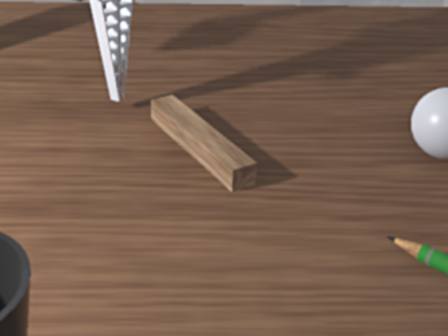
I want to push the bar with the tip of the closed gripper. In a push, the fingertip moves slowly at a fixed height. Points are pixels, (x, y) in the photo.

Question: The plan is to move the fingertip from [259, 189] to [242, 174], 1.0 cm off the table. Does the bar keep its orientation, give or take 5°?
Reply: Yes
